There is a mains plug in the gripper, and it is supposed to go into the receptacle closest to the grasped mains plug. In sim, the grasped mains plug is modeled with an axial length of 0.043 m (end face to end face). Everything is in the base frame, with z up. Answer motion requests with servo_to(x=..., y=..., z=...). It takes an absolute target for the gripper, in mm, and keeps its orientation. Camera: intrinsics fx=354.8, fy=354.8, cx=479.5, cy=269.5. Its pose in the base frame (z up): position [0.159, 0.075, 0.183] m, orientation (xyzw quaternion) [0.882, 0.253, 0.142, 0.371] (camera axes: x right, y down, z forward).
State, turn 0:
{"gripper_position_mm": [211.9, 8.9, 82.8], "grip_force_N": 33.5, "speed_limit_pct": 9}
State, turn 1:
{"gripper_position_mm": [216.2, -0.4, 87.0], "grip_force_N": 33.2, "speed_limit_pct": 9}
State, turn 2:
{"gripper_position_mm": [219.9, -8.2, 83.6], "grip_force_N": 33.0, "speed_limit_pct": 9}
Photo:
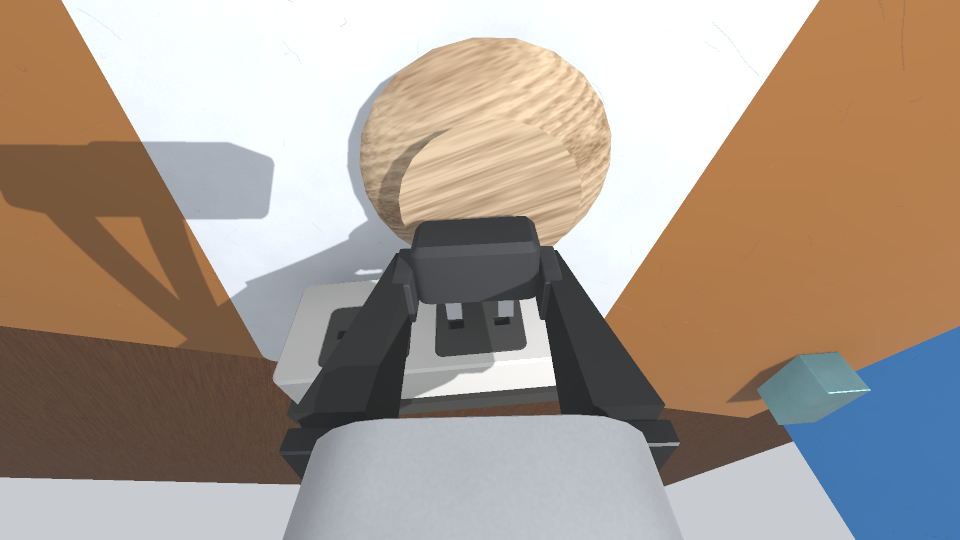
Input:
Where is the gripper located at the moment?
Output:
[219.9, -8.2, 83.6]
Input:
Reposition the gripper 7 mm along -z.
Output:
servo_to(x=219.9, y=-8.2, z=76.6)
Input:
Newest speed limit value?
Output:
9%
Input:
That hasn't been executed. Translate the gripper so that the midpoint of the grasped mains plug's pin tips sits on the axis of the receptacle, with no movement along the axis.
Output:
servo_to(x=218.9, y=-8.9, z=76.6)
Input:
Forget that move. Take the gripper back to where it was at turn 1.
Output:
servo_to(x=216.2, y=-0.4, z=87.0)
